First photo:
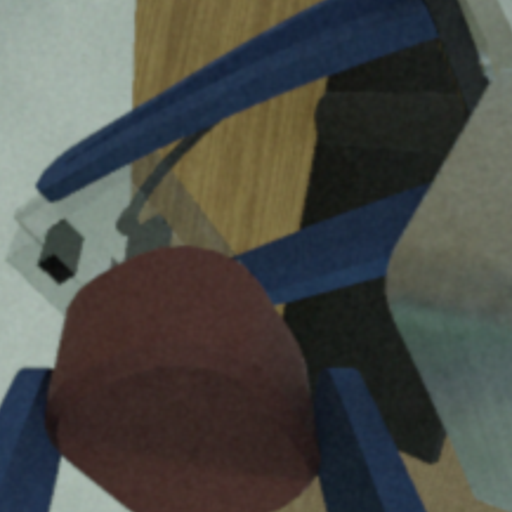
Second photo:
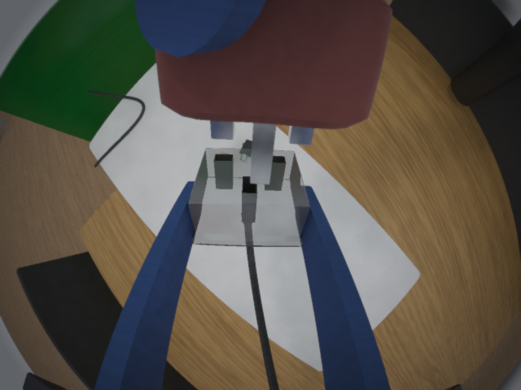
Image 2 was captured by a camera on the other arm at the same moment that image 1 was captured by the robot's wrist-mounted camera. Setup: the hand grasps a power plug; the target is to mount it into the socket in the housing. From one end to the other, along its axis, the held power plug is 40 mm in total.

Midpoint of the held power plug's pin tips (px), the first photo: [188, 289]
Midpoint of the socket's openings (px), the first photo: [119, 282]
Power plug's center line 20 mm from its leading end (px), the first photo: [188, 364]
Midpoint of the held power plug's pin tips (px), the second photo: [260, 156]
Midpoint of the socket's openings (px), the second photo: [249, 171]
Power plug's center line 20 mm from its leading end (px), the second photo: [266, 76]
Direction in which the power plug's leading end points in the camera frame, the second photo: [-0.06, 0.73, 0.68]
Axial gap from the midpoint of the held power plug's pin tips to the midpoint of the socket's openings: 20 mm
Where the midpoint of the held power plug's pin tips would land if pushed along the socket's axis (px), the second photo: [256, 210]
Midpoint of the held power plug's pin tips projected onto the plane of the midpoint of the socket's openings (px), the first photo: [188, 233]
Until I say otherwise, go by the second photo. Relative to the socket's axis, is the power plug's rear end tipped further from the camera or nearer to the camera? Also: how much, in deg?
0°
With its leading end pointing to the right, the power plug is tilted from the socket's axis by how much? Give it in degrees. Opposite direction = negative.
0
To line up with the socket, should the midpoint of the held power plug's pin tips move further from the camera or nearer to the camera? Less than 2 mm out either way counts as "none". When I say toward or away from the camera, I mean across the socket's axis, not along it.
Further
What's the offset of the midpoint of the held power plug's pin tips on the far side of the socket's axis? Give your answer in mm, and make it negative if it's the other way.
-20
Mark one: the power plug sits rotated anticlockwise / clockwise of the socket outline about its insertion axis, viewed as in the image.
clockwise
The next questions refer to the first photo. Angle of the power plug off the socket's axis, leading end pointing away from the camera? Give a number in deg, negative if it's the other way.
0
